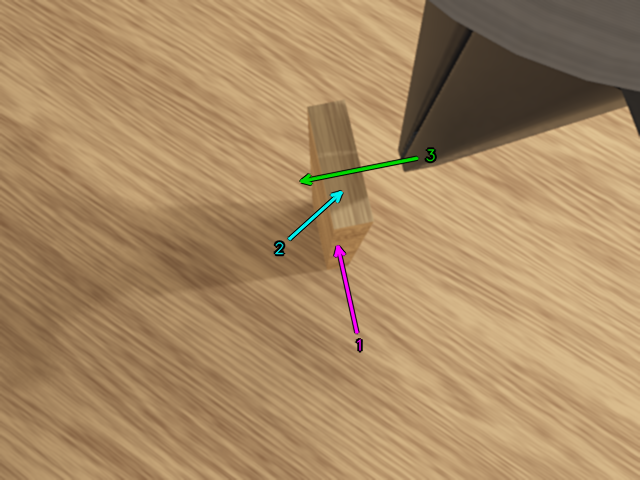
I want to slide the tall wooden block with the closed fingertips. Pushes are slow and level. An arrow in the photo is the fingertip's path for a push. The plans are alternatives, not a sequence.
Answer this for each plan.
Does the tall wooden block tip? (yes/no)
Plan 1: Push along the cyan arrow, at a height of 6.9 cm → yes
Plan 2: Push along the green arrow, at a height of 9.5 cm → yes
